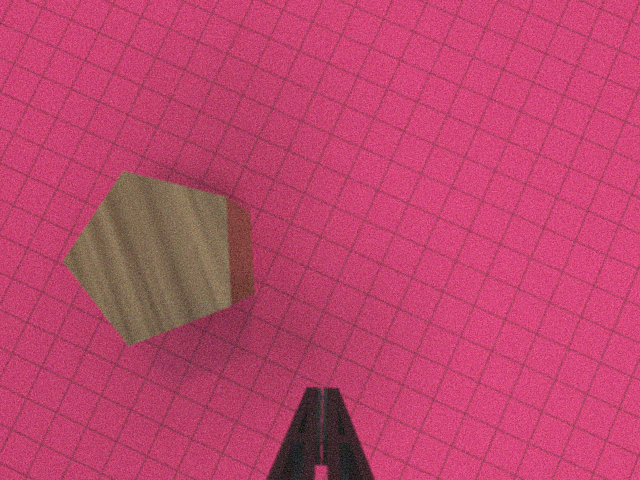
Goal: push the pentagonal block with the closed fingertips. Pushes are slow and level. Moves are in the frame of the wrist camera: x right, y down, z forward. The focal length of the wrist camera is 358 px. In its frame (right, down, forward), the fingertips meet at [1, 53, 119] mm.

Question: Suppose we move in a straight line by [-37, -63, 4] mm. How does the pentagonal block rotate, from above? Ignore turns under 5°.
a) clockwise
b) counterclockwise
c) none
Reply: b
